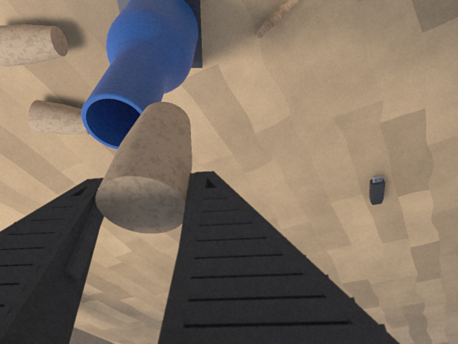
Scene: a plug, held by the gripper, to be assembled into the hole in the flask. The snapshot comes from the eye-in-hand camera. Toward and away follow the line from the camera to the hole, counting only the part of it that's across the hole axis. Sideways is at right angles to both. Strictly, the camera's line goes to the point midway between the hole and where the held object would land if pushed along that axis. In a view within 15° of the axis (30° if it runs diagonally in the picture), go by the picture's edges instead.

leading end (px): (166, 122)
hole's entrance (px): (116, 124)
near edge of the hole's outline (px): (123, 101)
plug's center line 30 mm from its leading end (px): (148, 187)
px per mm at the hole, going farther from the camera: 2.0
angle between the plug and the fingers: 0°
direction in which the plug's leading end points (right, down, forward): [0.01, -0.70, 0.72]
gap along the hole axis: 7.4 mm
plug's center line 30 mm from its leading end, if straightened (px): (148, 187)
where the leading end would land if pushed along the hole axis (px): (169, 110)
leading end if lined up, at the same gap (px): (110, 136)

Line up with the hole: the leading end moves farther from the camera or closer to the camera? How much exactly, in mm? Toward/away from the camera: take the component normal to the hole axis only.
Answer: farther, 15.1 mm

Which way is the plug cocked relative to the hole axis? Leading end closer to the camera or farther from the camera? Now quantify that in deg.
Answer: 0°
